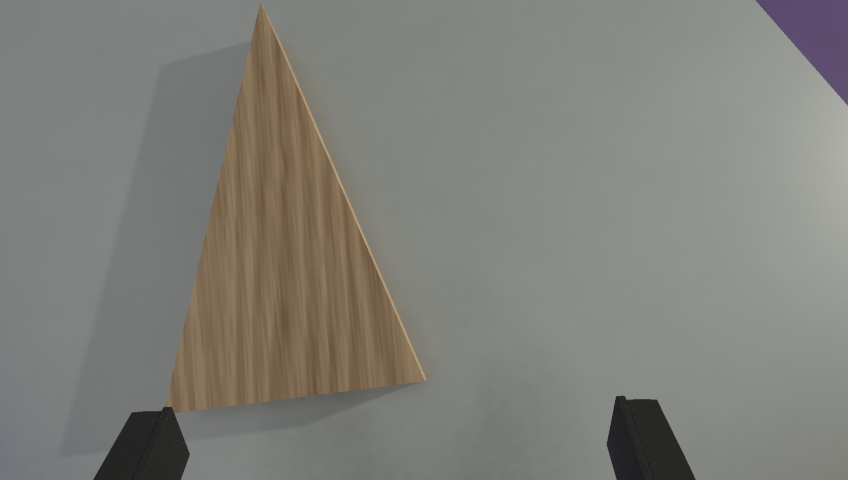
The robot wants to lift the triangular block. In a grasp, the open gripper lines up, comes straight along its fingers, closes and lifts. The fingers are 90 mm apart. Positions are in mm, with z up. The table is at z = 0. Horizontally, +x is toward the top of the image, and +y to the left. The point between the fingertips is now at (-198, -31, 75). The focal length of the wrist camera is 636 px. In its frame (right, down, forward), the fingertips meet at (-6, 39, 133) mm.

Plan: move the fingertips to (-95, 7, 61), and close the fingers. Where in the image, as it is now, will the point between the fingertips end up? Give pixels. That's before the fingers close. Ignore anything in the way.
(259, 14)

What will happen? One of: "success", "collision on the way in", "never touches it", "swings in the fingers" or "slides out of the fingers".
never touches it

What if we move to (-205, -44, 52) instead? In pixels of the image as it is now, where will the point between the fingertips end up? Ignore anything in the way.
(453, 446)

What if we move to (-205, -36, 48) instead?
(421, 445)
